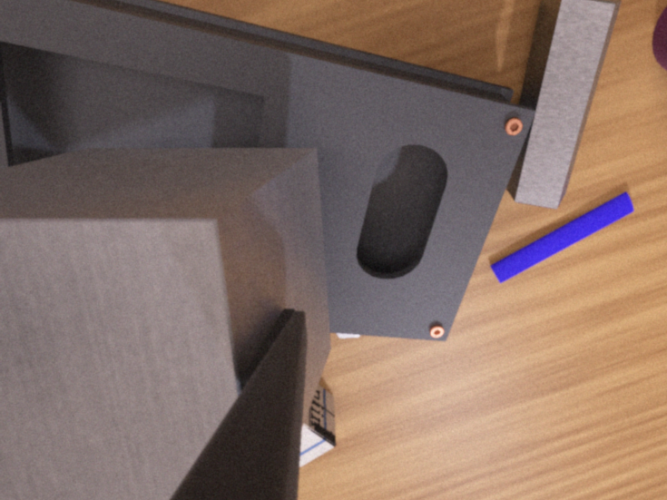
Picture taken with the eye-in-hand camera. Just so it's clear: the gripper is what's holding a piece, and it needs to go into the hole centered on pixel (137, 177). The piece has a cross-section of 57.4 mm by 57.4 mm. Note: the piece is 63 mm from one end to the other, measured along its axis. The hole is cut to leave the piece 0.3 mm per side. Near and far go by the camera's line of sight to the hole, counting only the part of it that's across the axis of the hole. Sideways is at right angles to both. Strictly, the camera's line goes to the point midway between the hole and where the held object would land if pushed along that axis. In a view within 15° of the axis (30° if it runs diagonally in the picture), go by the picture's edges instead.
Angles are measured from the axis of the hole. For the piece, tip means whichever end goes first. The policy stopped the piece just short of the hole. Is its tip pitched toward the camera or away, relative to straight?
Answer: Its tip is pitched away from the camera.
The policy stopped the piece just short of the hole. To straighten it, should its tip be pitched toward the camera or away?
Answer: Its tip should be pitched toward the camera.
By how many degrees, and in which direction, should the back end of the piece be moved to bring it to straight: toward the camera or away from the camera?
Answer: 7°, away from the camera
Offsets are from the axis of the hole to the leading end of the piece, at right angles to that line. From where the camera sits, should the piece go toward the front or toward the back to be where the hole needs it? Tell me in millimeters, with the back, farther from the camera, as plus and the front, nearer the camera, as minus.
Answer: -6 mm
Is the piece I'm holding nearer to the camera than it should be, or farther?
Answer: It's farther than it should be.
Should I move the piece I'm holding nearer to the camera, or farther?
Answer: I should move it nearer.
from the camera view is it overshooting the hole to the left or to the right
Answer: to the right
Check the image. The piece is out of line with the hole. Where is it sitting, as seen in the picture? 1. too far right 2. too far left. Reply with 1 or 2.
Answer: 1
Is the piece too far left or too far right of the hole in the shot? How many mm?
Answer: Right, 25 mm
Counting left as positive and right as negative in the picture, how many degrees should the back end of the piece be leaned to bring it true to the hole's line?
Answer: -17°
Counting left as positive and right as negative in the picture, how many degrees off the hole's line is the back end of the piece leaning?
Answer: 17°
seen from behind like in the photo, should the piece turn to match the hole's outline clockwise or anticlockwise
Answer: clockwise
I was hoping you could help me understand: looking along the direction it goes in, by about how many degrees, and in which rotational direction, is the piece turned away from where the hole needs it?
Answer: 15° counterclockwise
